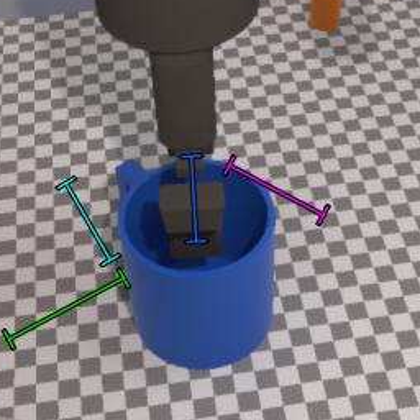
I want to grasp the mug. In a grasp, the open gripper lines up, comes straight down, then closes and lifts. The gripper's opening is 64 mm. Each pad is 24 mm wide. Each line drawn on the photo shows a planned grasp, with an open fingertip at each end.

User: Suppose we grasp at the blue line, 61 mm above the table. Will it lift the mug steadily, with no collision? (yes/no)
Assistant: yes
